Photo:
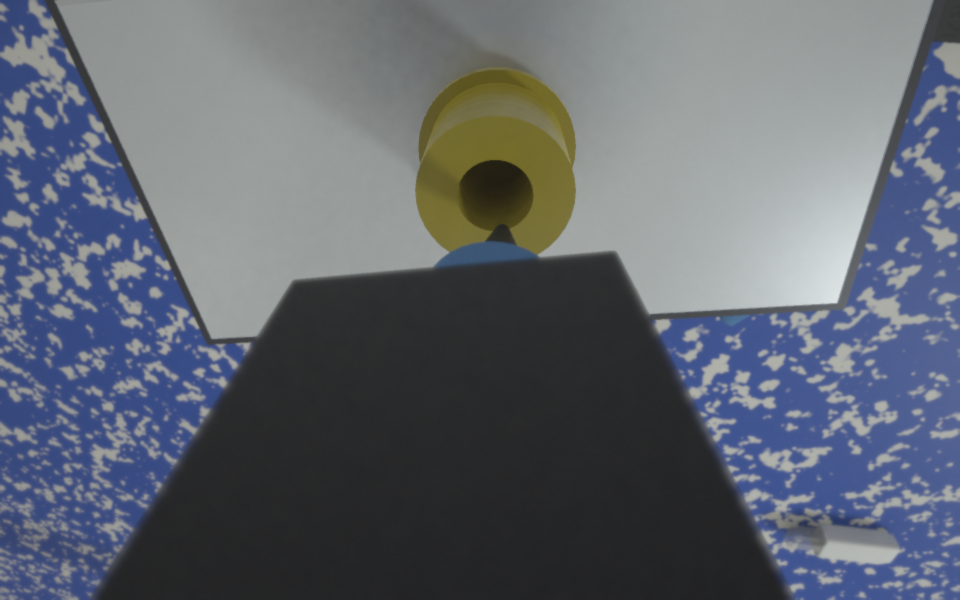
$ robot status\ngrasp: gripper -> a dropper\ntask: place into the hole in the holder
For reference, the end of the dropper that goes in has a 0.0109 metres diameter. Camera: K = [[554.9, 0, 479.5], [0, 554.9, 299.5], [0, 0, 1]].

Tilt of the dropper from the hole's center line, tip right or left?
Right
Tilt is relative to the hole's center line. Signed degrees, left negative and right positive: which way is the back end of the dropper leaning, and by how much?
-3°
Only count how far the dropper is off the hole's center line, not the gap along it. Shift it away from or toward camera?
Toward
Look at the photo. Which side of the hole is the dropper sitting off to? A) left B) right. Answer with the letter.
B
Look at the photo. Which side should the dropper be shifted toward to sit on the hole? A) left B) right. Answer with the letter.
A
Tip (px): [502, 230]
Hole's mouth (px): [495, 196]
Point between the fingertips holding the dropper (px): [476, 434]
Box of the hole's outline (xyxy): [456, 159, 533, 231]
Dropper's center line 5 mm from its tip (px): [500, 247]
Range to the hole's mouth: 8.3 cm
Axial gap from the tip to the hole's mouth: 2.4 mm
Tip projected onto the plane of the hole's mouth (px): [502, 223]
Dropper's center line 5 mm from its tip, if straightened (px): [502, 246]
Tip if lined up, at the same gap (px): [494, 203]
